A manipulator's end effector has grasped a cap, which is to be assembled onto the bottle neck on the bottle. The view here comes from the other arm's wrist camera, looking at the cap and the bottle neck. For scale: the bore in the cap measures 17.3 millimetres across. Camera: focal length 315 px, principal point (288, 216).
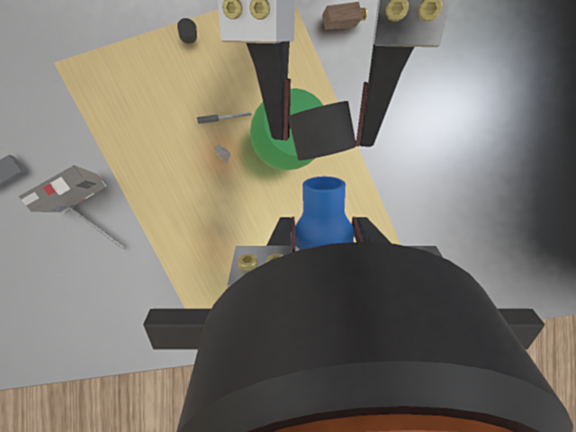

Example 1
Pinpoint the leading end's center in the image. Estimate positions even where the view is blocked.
(326, 153)
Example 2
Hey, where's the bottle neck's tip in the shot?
(323, 183)
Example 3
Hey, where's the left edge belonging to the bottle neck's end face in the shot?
(302, 183)
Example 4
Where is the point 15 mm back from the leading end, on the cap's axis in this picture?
(318, 111)
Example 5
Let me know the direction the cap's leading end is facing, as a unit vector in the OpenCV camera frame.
[0.23, 0.94, 0.23]
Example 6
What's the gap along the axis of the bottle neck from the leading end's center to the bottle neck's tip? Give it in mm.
10.0 mm
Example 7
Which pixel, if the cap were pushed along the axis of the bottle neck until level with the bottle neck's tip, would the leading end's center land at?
(326, 179)
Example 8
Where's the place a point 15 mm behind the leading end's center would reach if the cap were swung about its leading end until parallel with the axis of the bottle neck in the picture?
(327, 111)
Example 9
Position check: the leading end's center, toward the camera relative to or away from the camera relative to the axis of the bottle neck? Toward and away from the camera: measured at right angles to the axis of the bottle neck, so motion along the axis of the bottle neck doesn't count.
Away
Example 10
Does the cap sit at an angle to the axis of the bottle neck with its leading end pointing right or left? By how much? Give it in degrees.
Right, 12 degrees
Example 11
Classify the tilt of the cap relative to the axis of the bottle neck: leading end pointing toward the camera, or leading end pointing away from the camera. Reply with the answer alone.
Toward
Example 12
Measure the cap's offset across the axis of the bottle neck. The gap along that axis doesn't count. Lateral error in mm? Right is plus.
1.0 mm
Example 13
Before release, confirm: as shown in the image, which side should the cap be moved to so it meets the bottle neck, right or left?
Left
